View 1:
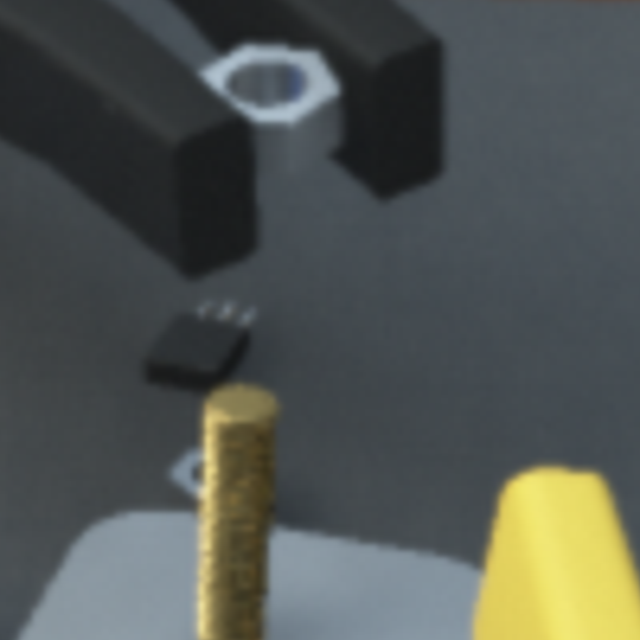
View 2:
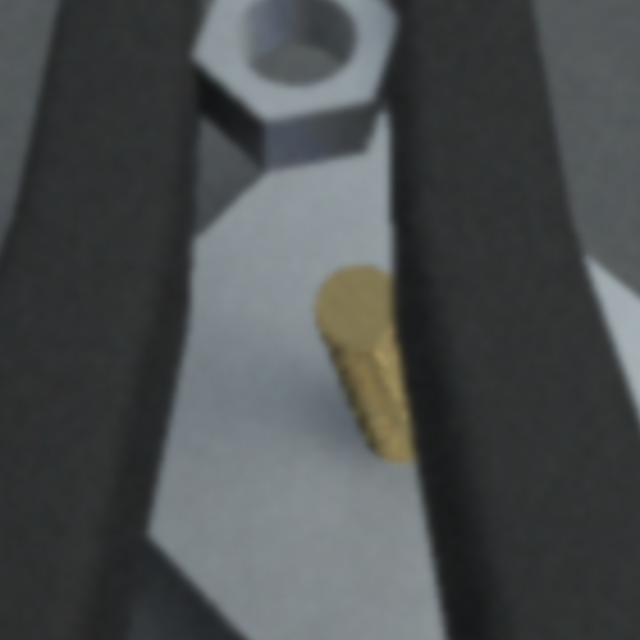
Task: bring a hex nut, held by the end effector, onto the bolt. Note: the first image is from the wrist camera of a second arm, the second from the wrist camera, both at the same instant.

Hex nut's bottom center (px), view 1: [270, 139]
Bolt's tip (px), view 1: [241, 402]
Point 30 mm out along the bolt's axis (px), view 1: [251, 147]
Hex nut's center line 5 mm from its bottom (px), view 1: [268, 98]
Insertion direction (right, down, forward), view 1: [0.04, 0.85, 0.53]
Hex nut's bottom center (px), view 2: [295, 93]
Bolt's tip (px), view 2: [358, 305]
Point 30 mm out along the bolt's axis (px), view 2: [302, 146]
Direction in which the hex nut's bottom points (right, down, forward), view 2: [0.00, 0.64, 0.77]
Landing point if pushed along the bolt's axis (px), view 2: [356, 269]
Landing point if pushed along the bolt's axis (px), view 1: [258, 415]
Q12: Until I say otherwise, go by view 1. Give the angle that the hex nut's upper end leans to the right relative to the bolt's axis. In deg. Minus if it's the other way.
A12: -4
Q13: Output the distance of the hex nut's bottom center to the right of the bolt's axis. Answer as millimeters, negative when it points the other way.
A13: +1.9
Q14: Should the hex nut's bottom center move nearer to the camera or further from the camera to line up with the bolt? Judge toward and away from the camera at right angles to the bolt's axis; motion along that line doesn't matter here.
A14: Further
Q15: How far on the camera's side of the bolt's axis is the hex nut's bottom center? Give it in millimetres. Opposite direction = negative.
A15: +2.7
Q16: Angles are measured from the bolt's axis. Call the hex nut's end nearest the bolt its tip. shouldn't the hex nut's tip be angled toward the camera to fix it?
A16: yes
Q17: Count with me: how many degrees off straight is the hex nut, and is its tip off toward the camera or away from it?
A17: 11 degrees, away from the camera.
